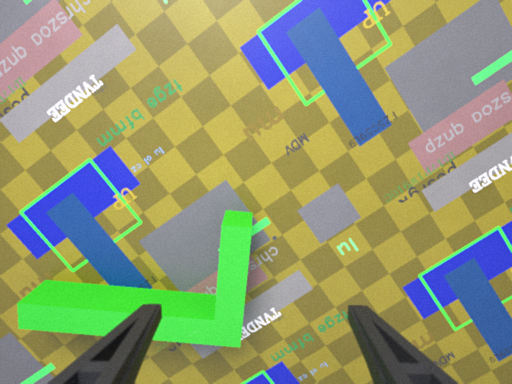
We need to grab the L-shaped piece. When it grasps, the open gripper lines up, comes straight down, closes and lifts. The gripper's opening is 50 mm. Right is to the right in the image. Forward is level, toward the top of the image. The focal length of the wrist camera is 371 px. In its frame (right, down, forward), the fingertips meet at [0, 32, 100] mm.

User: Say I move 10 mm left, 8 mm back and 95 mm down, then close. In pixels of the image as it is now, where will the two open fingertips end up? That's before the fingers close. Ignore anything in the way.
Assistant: [189, 226] and [285, 227]

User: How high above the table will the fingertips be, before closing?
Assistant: 14 mm

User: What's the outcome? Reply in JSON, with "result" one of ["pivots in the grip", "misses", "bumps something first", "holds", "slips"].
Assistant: {"result": "holds"}
